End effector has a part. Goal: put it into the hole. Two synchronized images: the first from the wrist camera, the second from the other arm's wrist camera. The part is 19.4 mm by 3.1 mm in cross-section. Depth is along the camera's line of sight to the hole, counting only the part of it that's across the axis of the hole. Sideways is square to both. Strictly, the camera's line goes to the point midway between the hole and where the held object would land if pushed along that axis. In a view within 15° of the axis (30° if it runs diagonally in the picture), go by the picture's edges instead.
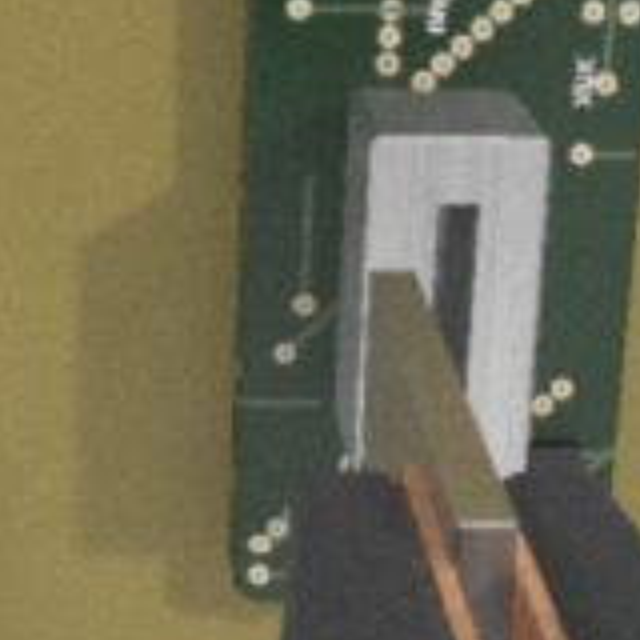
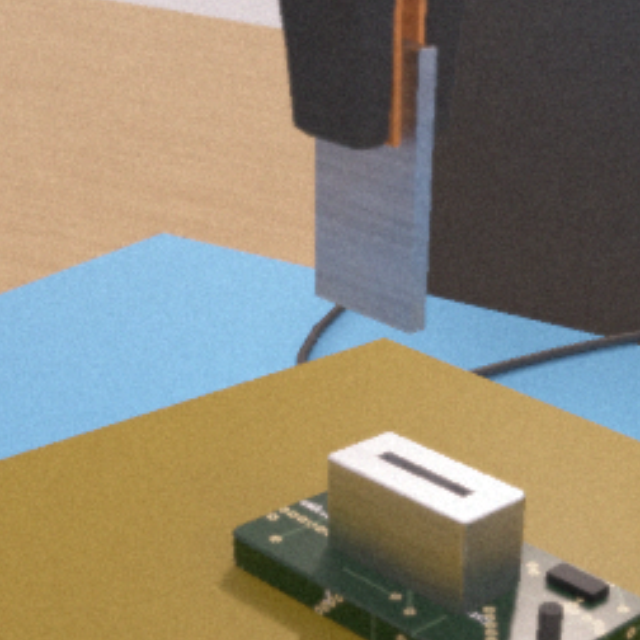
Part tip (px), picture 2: (368, 312)
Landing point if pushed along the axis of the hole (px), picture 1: (344, 276)
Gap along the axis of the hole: 27 mm
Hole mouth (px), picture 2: (425, 474)
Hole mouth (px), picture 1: (451, 321)
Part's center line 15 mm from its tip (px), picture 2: (371, 209)

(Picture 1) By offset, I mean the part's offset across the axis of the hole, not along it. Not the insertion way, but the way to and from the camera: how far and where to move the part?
7 mm farther from the camera
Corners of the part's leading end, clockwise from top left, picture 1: (368, 269), (414, 269), (401, 532), (357, 532)
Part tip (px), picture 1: (385, 403)
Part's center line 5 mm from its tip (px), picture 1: (394, 433)

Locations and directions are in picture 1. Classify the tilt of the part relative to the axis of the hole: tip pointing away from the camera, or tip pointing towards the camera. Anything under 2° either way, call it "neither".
neither
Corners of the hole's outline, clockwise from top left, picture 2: (373, 456), (389, 450), (478, 492), (463, 498)
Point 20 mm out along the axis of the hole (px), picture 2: (429, 352)

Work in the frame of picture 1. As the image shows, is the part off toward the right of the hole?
No

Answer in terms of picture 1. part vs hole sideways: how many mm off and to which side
7 mm, left
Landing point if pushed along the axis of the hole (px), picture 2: (367, 482)

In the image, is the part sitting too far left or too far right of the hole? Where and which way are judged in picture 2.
Left
